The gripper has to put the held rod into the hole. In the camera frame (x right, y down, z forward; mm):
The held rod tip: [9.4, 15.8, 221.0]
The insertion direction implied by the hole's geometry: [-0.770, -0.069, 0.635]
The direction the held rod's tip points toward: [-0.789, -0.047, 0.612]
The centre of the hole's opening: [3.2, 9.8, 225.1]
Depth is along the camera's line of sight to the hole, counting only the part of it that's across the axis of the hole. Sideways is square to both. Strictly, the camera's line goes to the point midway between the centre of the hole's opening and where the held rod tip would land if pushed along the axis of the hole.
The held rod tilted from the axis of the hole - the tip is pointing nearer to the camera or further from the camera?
Nearer
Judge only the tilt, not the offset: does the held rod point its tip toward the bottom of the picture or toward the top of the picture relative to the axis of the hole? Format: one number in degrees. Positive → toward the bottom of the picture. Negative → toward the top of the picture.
1
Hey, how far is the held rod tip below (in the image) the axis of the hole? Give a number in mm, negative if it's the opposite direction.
5.4
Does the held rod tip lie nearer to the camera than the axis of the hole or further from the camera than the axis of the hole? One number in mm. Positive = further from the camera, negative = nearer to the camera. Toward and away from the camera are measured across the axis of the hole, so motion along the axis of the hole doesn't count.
1.5
